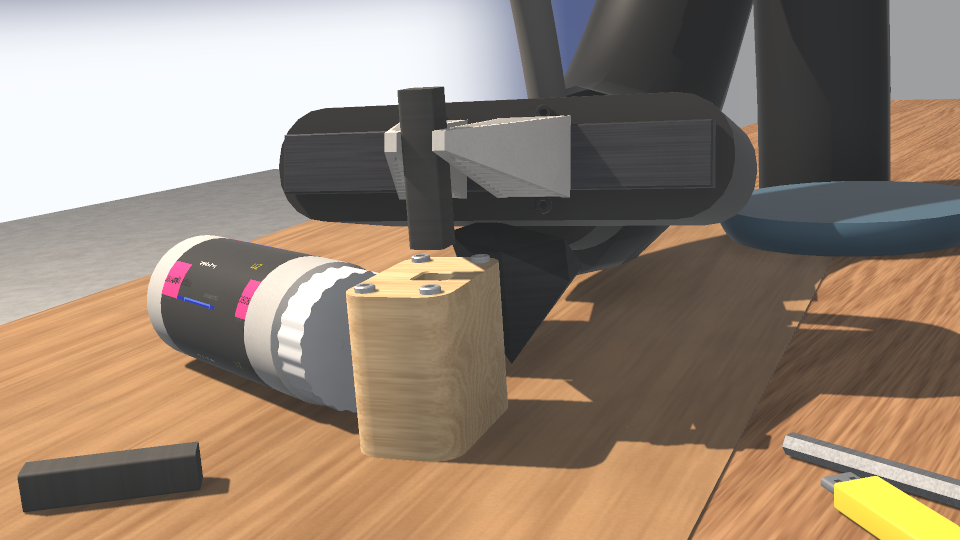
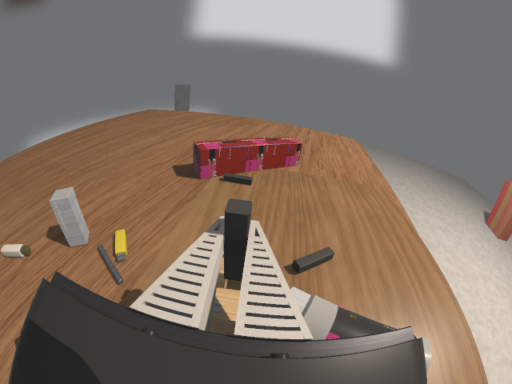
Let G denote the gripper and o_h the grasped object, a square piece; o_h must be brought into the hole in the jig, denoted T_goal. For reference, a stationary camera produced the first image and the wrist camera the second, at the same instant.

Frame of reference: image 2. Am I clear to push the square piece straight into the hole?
Yes. It's lined up and straight, so guide it straight in.

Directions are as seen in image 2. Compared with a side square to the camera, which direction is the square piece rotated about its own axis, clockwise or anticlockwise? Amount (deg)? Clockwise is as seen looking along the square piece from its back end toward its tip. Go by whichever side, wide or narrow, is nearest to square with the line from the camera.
Clockwise, 6 degrees
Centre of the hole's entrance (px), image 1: (435, 275)
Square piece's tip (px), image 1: (432, 246)
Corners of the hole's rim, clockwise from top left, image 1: (410, 279), (425, 271), (459, 271), (445, 280)
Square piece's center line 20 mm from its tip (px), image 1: (427, 169)
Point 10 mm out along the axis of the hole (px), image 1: (432, 238)
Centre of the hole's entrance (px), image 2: (234, 281)
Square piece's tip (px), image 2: (234, 272)
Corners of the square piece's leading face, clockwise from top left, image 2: (227, 264), (245, 266), (243, 281), (223, 278)
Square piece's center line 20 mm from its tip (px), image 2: (236, 245)
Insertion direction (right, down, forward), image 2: [-0.11, 0.87, 0.49]
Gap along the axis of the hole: 8.0 mm
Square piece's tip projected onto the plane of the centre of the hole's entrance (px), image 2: (234, 281)
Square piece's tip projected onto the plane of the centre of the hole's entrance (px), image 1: (435, 275)
